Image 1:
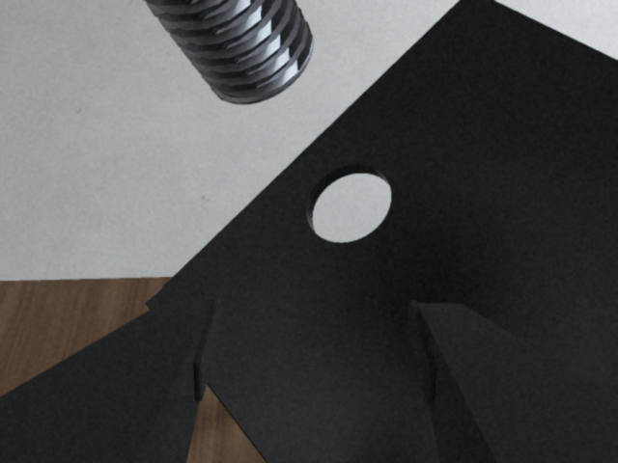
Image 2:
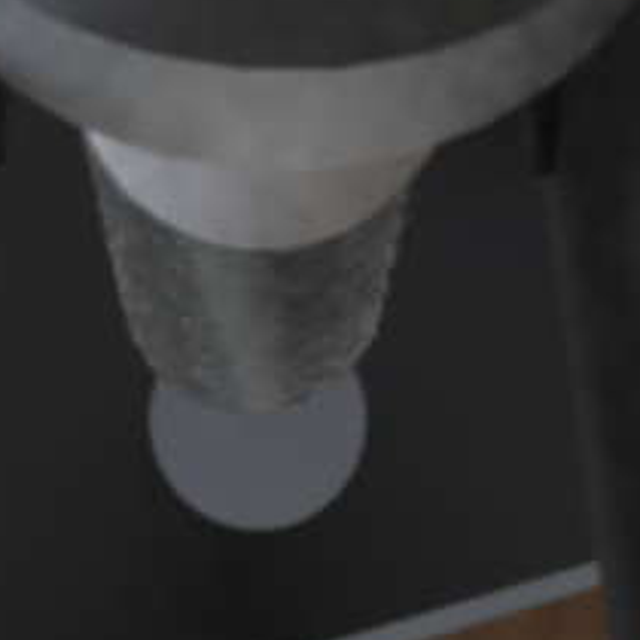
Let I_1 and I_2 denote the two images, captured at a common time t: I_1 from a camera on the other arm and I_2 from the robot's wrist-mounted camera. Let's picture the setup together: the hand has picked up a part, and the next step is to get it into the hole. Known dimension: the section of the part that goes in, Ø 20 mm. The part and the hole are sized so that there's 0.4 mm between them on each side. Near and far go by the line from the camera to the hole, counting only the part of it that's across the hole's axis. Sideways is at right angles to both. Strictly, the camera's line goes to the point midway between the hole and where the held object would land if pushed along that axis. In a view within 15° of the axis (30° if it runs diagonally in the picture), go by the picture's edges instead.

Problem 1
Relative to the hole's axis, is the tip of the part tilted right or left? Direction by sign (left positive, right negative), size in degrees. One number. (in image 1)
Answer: 0.0

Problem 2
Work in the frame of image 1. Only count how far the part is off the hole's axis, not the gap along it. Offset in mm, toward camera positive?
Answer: 2.8 mm

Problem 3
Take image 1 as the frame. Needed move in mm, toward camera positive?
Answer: -2.8 mm

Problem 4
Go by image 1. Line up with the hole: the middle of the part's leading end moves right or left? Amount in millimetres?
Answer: left, 0.9 mm

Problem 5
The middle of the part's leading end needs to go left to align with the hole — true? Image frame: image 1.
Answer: yes
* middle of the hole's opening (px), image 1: [347, 202]
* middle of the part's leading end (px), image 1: [261, 60]
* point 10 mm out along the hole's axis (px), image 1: [333, 180]
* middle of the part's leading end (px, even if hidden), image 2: [252, 284]
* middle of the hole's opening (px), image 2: [257, 413]
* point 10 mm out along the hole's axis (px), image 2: [258, 398]
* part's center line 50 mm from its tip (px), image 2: [259, 127]
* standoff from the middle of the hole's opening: 52.3 mm
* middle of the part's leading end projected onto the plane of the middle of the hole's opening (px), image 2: [247, 382]
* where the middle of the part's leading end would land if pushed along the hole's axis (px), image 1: [356, 208]

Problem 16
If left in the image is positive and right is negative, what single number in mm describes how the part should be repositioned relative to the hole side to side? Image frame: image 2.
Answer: -1.0 mm

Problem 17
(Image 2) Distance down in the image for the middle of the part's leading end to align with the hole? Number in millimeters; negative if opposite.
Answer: +2.8

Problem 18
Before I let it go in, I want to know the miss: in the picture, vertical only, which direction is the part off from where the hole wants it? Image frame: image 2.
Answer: Up
